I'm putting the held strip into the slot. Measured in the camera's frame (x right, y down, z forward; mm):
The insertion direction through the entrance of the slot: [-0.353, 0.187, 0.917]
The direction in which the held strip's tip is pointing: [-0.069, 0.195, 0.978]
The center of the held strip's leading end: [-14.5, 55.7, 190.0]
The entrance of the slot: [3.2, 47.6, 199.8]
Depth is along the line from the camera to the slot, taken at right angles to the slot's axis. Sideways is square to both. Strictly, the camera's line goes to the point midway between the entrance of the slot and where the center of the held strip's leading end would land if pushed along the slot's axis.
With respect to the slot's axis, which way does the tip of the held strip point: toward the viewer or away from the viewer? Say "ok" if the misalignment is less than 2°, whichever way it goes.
away
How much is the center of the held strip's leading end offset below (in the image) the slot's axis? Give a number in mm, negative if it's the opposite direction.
13.1
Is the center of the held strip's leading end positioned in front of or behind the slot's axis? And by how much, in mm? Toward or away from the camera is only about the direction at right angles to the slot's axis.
17.4 mm in front
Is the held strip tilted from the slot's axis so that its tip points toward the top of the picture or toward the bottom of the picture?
up
